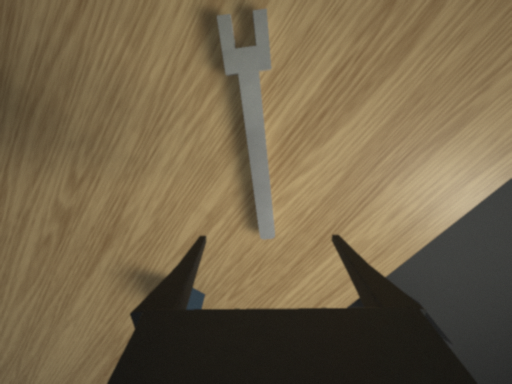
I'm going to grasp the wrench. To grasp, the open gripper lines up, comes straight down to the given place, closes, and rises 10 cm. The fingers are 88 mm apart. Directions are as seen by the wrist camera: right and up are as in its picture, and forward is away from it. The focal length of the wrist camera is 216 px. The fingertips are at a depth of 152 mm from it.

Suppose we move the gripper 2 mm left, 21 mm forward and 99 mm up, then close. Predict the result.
It's held firmly, and lifts cleanly.

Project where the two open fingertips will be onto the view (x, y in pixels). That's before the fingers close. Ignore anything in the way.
(209, 108) and (319, 108)

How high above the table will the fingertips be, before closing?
4 mm
